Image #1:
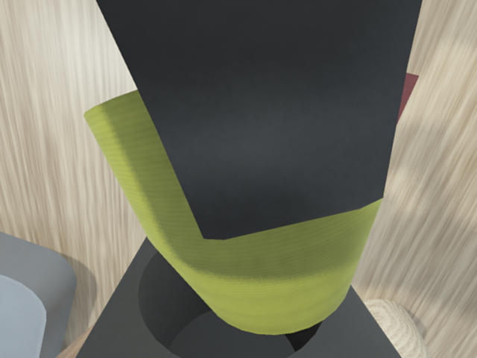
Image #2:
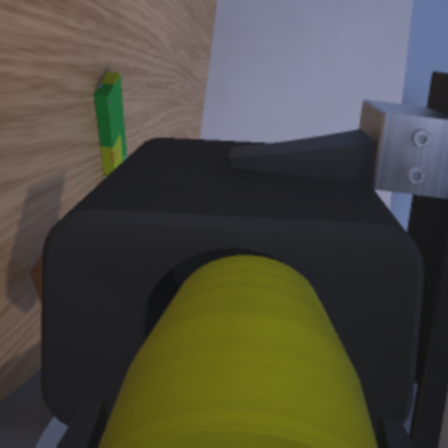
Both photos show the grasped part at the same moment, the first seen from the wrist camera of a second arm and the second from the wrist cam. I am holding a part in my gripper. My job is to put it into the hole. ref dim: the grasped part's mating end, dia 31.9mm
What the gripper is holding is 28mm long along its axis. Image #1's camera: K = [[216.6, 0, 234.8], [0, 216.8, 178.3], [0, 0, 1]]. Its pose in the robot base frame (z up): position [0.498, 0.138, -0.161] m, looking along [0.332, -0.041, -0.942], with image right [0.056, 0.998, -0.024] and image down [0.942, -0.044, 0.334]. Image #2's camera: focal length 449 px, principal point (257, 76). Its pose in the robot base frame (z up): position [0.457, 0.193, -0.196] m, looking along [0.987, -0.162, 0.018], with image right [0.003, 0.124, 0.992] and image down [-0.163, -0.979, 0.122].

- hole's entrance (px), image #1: (233, 268)
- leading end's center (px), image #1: (271, 262)
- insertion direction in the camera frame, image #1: [-0.02, 0.94, 0.33]
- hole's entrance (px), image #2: (232, 338)
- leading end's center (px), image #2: (247, 314)
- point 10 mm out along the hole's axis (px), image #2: (228, 382)
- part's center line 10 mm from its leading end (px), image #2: (244, 373)
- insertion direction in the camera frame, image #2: [0.00, -0.09, 1.00]
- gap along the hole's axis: 3 mm
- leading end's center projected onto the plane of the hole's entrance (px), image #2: (247, 303)
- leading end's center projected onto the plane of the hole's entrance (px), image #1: (270, 277)
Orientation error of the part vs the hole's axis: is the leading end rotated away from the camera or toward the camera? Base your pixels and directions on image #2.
toward
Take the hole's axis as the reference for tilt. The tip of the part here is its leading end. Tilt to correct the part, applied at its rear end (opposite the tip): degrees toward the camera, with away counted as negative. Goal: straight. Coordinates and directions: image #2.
14°
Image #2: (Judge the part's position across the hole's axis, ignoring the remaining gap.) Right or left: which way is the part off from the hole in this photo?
It's off to the right.
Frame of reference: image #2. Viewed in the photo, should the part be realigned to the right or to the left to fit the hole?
Left
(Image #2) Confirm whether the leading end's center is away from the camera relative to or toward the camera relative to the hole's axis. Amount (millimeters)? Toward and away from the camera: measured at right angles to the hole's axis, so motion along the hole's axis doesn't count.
6 mm toward
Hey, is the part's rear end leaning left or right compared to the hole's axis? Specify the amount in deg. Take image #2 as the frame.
1° left
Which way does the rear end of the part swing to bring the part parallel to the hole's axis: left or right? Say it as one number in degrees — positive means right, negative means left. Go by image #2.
1
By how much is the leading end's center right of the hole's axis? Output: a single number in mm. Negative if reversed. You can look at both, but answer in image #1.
7
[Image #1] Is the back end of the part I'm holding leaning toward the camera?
Yes.
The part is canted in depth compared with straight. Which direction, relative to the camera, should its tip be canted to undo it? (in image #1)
Toward the camera
